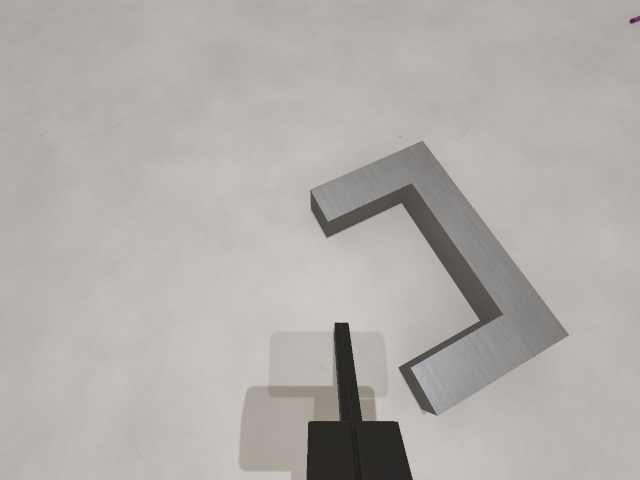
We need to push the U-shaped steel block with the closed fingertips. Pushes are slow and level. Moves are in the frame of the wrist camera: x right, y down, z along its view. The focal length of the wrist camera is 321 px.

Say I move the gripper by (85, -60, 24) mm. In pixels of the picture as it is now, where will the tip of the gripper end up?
(489, 211)

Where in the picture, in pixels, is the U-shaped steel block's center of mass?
(436, 255)

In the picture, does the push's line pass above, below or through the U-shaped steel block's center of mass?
Through it

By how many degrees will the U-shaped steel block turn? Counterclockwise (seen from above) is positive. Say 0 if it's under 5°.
0
